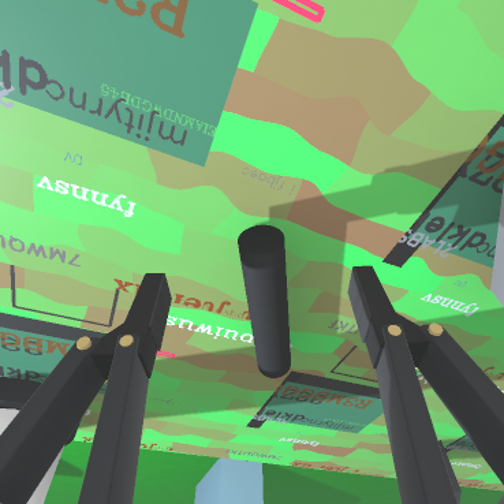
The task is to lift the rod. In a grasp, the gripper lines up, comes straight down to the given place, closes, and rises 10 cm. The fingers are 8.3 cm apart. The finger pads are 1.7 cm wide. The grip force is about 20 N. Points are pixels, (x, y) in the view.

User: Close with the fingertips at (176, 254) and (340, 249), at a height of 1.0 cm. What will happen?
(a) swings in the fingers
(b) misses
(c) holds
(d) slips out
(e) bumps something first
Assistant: c
